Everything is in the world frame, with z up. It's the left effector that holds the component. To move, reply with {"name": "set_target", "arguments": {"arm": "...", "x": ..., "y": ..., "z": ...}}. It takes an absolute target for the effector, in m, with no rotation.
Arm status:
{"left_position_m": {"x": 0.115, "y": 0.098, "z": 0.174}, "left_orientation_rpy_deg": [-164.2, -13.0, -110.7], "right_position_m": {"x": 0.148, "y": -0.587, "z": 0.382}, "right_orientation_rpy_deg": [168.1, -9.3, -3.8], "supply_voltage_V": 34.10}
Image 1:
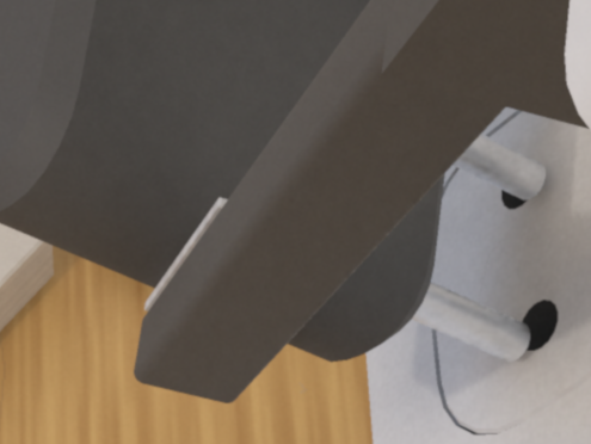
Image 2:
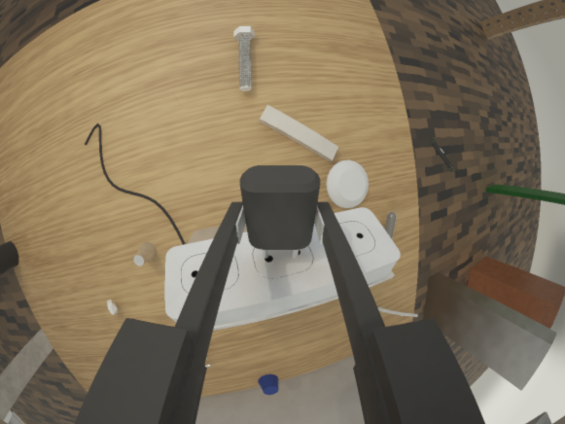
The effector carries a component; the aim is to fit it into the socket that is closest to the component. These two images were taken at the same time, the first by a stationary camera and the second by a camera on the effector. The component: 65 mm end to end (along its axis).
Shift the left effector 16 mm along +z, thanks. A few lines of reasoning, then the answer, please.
Now at {"x": 0.115, "y": 0.098, "z": 0.174}
Move by {"x": 0.000, "y": 0.000, "z": 0.016}
x: 0.115 + 0.000 = 0.115
y: 0.098 + 0.000 = 0.098
z: 0.174 + 0.016 = 0.190
So: {"name": "set_target", "arguments": {"arm": "left", "x": 0.115, "y": 0.098, "z": 0.190}}
